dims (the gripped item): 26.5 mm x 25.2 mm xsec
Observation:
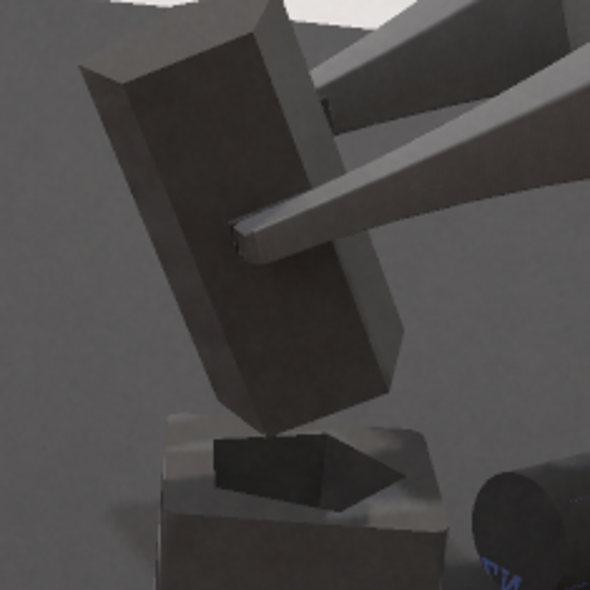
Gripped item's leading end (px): [315, 379]
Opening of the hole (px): [300, 468]
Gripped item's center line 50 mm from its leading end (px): [179, 34]
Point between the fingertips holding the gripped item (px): [192, 209]
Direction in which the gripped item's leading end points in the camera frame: [0.37, 0.85, 0.37]
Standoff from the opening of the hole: 15.4 mm
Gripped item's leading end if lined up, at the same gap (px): [310, 362]
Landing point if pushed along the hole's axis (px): [304, 487]
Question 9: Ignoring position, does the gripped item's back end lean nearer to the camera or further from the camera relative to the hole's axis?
Nearer
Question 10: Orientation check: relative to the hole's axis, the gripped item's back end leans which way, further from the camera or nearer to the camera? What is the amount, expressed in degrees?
Nearer, 8°
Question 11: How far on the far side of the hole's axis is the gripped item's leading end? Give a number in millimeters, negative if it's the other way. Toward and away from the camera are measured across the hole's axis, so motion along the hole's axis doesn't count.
-6.3
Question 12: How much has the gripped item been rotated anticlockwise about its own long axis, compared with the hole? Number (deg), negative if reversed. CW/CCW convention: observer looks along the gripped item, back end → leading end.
23
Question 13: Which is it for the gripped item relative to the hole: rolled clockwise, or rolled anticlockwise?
Anticlockwise
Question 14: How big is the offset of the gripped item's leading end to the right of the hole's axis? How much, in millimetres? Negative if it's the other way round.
0.8
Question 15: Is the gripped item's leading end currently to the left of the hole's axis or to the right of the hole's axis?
Right
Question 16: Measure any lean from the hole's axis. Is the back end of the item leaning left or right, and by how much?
Left, 24°
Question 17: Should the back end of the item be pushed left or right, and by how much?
Right, 24°
